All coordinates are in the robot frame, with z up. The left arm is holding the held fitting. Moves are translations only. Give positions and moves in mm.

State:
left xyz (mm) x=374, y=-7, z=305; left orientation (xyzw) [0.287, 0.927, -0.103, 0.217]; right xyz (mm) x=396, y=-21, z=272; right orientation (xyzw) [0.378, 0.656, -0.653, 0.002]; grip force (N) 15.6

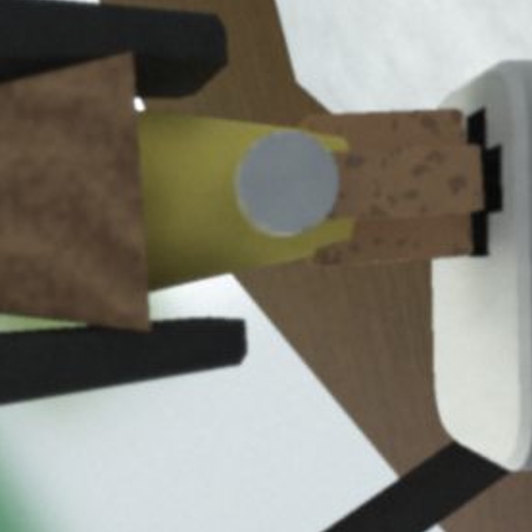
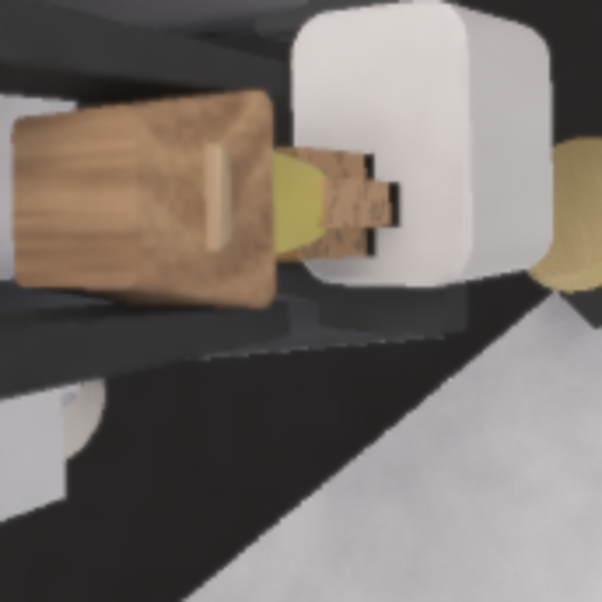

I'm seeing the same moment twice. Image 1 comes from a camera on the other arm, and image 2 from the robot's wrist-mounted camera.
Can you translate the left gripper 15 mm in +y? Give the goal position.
x=374, y=8, z=305
